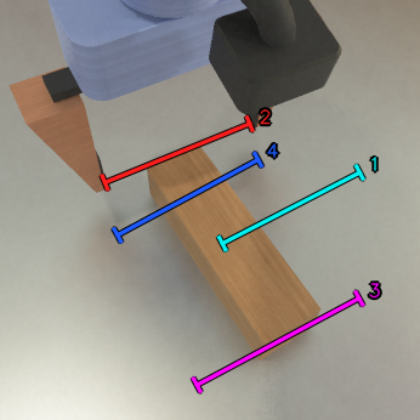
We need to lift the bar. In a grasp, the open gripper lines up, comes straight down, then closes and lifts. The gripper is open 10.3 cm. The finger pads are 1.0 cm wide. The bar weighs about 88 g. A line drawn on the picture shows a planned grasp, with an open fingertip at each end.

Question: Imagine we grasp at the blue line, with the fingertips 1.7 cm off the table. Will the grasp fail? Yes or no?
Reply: No
